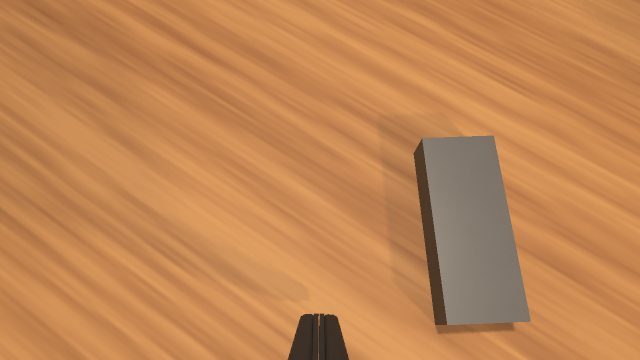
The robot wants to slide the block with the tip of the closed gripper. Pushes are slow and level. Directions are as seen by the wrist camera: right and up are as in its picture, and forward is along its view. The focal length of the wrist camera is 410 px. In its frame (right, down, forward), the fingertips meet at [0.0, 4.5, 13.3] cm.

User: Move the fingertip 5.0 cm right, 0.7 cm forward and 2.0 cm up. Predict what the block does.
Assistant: It slides, and turns counterclockwise by about 25° (seen from above).
